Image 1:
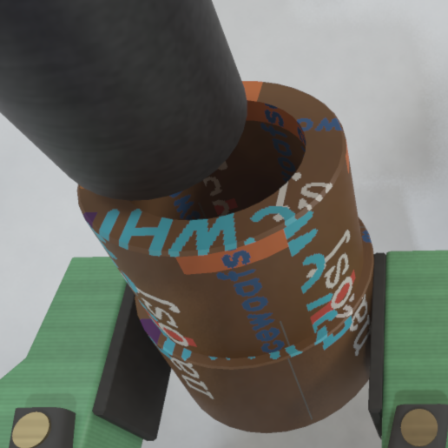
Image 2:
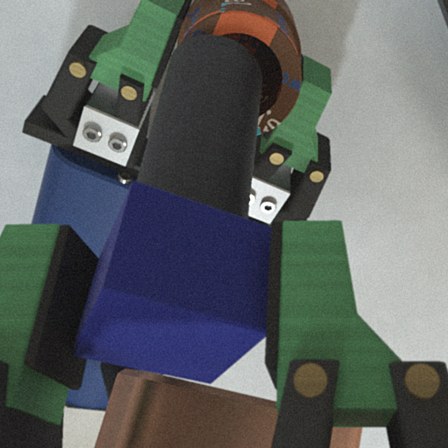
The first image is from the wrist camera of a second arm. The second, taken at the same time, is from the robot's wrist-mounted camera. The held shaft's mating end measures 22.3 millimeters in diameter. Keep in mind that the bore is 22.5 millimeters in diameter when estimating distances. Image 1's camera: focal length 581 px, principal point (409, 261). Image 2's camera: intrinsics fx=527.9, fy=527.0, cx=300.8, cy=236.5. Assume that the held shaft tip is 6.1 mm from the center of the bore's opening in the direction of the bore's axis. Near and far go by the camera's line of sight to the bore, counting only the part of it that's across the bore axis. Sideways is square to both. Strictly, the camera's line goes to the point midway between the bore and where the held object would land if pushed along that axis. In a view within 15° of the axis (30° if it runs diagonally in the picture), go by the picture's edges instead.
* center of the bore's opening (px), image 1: (214, 153)
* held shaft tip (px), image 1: (148, 113)
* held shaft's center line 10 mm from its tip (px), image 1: (109, 53)
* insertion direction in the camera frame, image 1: [0.04, 0.64, 0.76]
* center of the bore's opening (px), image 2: (238, 79)
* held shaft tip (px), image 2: (215, 76)
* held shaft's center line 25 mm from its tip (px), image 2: (202, 149)
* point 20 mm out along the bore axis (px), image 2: (236, 107)
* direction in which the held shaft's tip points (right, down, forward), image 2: [0.02, -0.81, 0.59]
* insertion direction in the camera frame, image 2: [-0.08, -0.56, 0.82]
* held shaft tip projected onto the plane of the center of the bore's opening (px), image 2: (217, 68)
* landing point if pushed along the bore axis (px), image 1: (168, 154)
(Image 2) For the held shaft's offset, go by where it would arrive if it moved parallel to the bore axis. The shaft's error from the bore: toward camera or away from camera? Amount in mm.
Toward camera, 1.7 mm.
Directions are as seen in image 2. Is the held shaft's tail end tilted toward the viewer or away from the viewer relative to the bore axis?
away
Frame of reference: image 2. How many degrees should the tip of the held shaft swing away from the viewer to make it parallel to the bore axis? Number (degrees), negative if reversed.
+20.1
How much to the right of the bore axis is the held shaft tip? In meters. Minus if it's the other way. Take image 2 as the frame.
-0.0055
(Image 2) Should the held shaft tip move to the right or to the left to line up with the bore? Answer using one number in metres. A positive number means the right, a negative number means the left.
+0.0055
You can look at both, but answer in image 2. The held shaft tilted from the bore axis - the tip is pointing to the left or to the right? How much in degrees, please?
1.4° right
